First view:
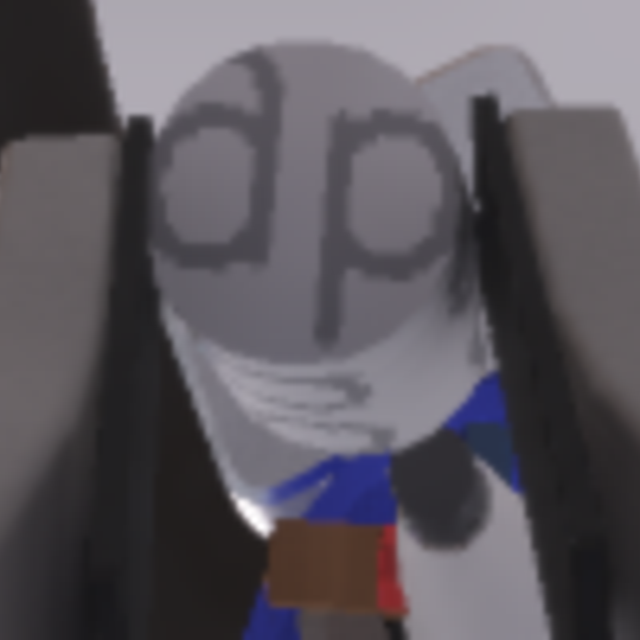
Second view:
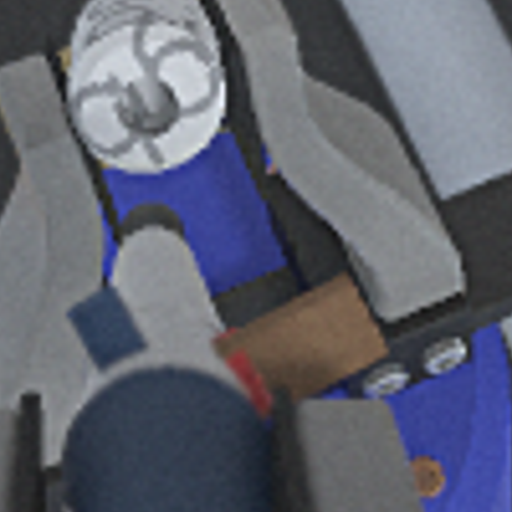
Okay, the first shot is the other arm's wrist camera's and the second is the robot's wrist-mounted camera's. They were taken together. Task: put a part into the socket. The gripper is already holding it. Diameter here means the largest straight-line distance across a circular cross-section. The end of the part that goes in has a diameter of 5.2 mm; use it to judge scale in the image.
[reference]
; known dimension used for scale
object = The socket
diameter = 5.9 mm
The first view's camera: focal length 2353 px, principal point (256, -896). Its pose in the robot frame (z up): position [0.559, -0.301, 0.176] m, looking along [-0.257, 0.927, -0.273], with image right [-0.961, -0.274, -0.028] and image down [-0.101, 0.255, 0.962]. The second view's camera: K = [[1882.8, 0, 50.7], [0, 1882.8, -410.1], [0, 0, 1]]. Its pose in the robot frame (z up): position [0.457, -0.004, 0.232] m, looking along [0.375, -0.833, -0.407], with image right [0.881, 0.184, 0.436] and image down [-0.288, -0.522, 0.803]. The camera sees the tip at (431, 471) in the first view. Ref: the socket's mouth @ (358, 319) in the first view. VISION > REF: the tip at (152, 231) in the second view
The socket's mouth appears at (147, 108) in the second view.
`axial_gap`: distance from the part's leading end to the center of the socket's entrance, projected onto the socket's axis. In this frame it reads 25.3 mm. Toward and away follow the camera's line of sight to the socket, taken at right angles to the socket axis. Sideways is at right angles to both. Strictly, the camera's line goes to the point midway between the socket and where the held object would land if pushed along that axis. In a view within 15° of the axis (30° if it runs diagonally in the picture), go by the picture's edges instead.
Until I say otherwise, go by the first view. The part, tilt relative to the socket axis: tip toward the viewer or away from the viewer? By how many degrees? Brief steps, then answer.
Tip at (431, 471)
50 mm back along its center line: (504, 629)
If it were straight, that would be at (514, 633)
The difference has a component of 9.0 px away from the viewer
At about 15.59 px/mm, that's 9.0 / 15.59 = 0.6 mm
Its rear end leans asin(0.6 / 50) = 1° that way, so its tip points toward the viewer
Answer: Toward, 1°
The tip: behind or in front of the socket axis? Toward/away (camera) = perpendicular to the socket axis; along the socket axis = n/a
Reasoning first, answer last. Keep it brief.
Tip at (431, 471), socket at (358, 319)
Gap along the axis ≈ 25.3 mm
Pushed straight in, it lands at (370, 352)
Its miss has a component of 34.8 px toward the viewer
Scale that way ≈ 20.85 px/mm
Offset = 34.8 / 20.85 = 1.7 mm
Answer: In front
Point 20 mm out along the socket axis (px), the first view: (409, 419)
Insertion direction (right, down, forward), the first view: [-0.18, -0.66, -0.73]
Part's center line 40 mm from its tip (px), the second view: (170, 491)
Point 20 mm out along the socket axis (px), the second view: (150, 187)
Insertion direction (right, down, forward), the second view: [0.04, -0.05, 1.00]
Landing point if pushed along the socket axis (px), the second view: (148, 125)
